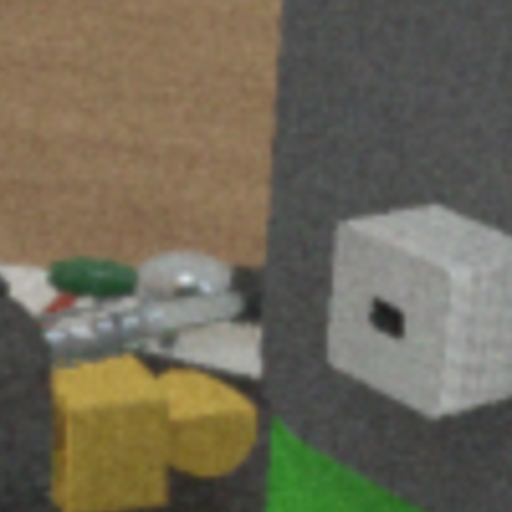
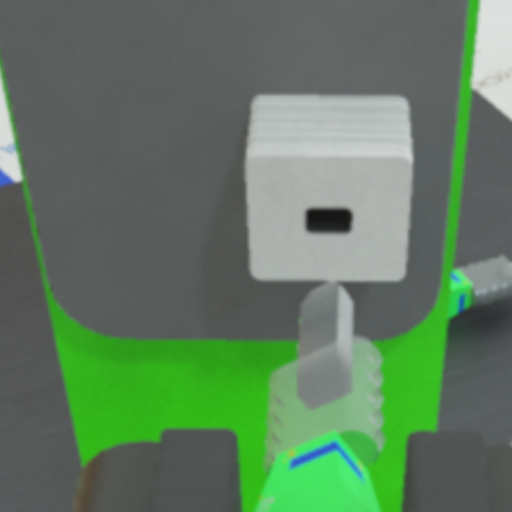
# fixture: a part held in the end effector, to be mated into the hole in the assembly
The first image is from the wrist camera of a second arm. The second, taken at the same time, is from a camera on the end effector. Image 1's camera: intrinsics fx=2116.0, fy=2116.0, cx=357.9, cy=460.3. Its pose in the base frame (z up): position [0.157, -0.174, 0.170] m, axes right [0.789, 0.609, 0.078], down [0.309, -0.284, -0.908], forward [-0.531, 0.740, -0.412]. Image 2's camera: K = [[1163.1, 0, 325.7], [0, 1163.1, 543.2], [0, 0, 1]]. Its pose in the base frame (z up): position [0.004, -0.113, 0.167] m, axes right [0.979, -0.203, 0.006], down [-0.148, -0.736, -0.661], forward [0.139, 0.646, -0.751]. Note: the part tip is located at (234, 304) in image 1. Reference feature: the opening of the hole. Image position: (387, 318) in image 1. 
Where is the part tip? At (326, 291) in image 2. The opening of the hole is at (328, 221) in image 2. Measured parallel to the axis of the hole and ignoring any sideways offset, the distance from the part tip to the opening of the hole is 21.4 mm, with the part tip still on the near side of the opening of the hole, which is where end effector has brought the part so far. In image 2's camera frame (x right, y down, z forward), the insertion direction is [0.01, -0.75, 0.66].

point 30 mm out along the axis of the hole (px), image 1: (165, 368)
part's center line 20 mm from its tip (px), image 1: (71, 338)
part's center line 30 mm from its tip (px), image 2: (322, 497)
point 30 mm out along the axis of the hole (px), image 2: (325, 384)
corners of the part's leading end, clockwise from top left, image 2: (310, 291), (333, 280), (341, 291), (318, 302)
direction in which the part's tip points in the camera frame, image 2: [0.01, -0.75, 0.66]
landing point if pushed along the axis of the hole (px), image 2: (328, 180)
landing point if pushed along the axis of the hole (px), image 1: (390, 272)
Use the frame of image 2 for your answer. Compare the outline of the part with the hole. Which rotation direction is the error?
Counterclockwise
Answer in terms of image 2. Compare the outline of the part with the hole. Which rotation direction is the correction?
Clockwise
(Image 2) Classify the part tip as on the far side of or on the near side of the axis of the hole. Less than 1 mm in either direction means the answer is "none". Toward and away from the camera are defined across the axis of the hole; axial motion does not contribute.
near side
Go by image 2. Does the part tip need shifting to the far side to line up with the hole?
yes
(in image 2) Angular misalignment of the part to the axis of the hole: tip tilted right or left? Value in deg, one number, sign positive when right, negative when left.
0.0
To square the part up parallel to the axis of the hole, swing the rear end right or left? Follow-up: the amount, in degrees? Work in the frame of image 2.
0.0°
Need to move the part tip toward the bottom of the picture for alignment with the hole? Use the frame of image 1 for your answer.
yes
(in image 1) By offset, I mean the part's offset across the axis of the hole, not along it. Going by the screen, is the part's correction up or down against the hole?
The correction is down on the screen.
